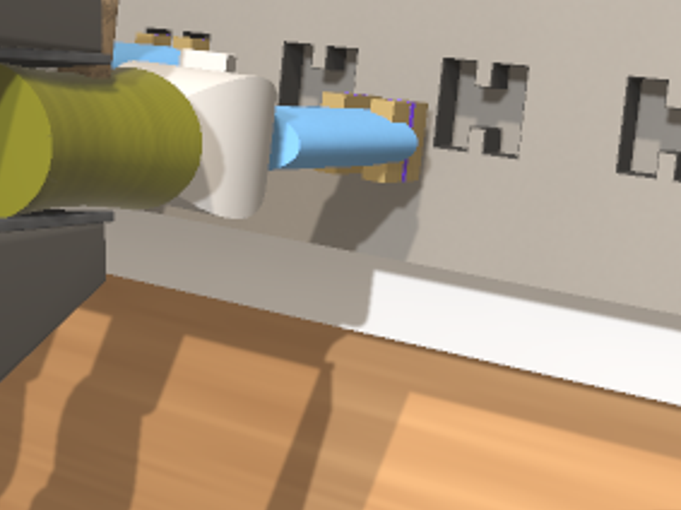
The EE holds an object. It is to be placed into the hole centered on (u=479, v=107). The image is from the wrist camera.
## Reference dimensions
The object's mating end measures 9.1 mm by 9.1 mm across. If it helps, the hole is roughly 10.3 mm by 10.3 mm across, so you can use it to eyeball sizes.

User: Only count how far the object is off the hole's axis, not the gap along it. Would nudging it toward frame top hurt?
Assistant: No
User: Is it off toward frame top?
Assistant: No
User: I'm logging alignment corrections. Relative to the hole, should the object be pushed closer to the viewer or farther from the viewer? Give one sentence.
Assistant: It should be pushed closer to the viewer.
